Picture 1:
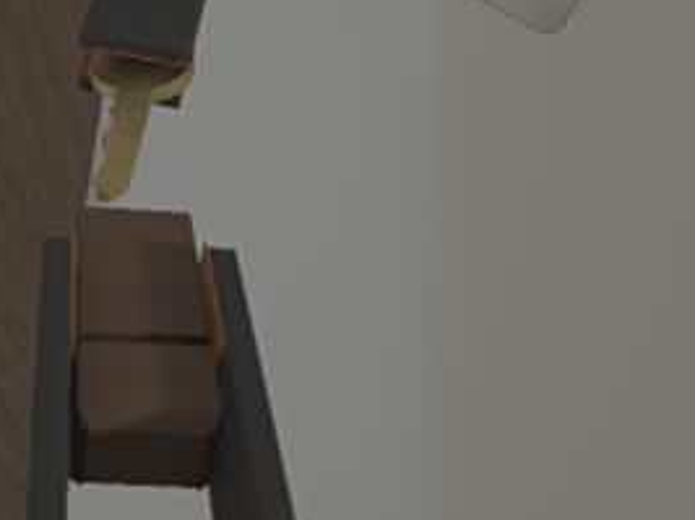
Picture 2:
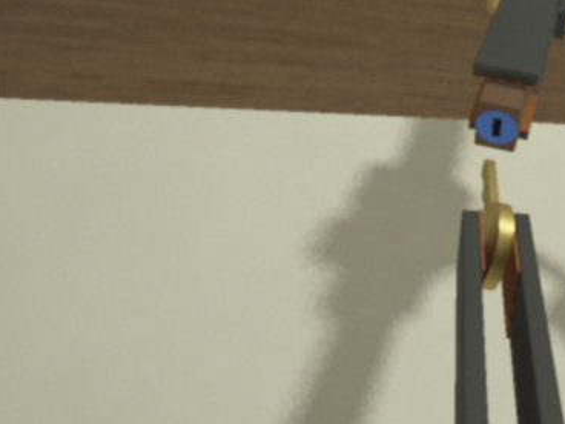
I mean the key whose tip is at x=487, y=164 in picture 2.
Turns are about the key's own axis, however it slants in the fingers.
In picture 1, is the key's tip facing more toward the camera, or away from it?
toward
